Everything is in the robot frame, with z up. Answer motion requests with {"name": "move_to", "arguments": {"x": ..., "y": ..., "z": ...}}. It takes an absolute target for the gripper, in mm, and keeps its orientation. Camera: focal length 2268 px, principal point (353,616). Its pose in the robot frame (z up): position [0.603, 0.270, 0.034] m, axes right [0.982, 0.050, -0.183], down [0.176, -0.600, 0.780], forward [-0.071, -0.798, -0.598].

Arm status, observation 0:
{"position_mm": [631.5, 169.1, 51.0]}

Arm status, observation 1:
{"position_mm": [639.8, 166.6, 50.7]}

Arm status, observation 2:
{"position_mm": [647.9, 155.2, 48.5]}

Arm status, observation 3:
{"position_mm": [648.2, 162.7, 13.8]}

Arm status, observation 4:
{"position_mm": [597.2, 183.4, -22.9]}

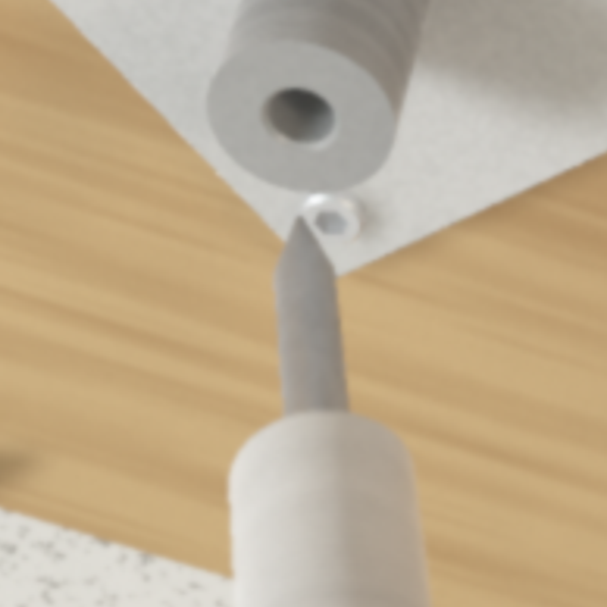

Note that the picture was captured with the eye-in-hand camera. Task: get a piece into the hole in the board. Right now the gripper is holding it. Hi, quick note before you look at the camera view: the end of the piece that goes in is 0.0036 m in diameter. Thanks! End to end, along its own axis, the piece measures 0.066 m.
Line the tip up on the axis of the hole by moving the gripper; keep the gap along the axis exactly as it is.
{"name": "move_to", "arguments": {"x": 595.9, "y": 185.4, "z": -22.9}}
